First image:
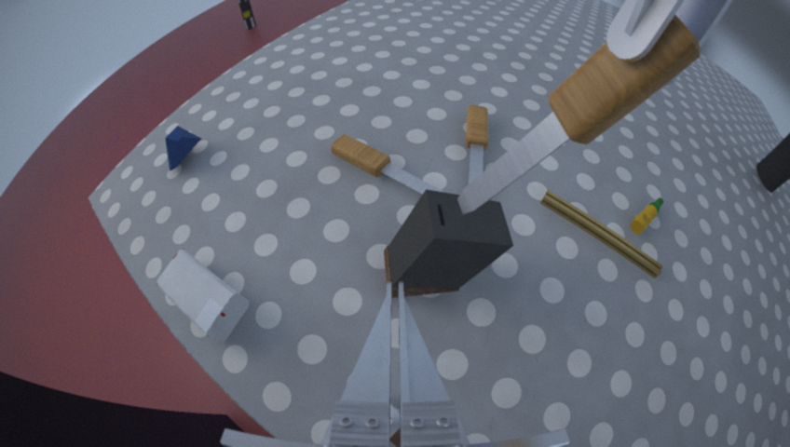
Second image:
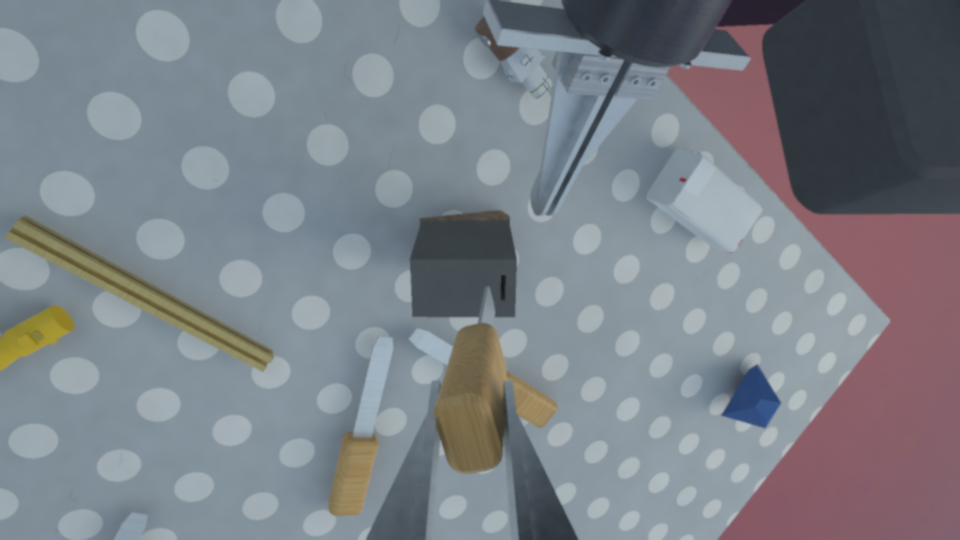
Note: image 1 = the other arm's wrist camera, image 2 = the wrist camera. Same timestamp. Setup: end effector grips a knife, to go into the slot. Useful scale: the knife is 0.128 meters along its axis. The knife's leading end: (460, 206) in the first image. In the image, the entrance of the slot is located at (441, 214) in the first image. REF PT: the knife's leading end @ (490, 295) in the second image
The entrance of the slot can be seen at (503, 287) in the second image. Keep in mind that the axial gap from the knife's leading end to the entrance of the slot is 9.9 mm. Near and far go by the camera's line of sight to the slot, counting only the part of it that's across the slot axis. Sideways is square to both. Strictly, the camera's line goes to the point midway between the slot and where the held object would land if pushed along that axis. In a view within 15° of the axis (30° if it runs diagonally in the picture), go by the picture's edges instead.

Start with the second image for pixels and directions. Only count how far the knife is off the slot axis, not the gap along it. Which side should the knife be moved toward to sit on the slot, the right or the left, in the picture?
right
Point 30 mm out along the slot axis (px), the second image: (506, 315)
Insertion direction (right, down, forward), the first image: [-0.33, 0.53, 0.78]
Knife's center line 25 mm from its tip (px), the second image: (488, 311)
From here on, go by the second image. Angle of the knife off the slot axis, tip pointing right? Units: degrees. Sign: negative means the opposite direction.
3.4
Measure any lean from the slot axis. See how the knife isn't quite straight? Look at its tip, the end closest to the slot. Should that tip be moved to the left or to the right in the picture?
Left
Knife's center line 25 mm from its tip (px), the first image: (491, 182)
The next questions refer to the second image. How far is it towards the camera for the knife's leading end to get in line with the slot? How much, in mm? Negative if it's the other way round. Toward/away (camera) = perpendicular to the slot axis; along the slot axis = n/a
-1.3
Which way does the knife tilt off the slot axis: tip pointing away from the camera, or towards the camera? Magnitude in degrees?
8.1 deg away
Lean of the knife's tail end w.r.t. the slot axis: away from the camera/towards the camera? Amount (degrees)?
8.1 deg towards
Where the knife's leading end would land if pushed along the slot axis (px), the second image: (490, 286)
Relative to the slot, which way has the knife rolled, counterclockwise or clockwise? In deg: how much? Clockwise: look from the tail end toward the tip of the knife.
15.4 deg counterclockwise
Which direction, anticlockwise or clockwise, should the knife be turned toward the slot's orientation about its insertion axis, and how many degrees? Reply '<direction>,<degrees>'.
clockwise,15.4
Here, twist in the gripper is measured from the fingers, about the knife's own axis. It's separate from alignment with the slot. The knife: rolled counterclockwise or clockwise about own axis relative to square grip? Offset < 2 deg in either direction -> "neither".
Counterclockwise
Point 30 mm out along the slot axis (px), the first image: (469, 178)
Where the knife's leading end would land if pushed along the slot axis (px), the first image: (451, 217)
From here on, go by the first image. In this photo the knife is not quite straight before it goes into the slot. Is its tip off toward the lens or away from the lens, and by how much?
Away from the lens, 3.0°
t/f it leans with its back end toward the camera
true
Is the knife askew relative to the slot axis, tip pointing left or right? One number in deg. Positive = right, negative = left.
-8.3
